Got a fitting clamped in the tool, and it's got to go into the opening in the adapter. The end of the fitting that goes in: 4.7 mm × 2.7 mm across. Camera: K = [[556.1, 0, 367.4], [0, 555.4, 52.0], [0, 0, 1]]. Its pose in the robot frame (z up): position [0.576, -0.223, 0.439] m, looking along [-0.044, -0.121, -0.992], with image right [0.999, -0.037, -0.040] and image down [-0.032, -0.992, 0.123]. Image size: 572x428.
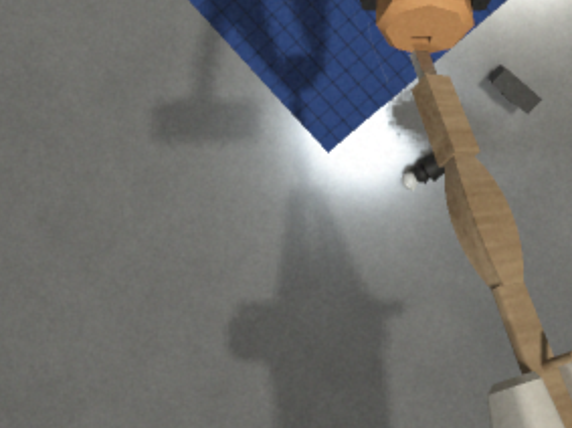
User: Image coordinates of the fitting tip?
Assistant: (418, 53)
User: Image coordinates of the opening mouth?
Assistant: (421, 39)
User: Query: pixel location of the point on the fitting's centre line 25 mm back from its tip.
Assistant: (450, 135)
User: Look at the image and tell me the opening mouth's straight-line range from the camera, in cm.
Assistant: 15.0 cm
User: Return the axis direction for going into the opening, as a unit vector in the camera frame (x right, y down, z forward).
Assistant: [0.00, -0.81, 0.59]
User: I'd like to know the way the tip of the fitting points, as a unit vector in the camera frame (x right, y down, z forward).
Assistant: [-0.25, -0.79, 0.55]
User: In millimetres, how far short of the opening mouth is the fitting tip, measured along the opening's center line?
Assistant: 4 mm
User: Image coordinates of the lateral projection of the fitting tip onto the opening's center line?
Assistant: (421, 51)
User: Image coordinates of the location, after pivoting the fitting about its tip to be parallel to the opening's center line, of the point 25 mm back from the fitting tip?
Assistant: (424, 137)
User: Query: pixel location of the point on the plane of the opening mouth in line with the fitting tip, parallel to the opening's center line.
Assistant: (418, 41)
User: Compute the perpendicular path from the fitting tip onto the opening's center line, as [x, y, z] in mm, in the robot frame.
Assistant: [0.8, 0.5, 0.6]
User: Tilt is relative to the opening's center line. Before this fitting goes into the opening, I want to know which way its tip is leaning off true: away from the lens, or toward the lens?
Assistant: Toward the lens
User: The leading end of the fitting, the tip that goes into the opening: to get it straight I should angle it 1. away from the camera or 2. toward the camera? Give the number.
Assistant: 1
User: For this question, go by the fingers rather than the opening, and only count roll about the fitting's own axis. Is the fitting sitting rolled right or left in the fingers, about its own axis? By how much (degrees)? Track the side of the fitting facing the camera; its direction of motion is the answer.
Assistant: Unclear from this view: somewhere between 39° left and 6° right. I'd look again from closer, or from another side.
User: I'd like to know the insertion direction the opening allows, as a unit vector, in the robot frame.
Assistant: [0.00, 0.73, -0.68]
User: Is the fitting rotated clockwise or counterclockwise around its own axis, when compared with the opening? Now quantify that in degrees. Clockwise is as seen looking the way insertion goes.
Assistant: Hard to tell from this view: somewhere between 49° clockwise and 5° clockwise. A closer look or another angle would help.
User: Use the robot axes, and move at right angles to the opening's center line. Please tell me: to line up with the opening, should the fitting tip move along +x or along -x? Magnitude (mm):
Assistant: +x, 1 mm
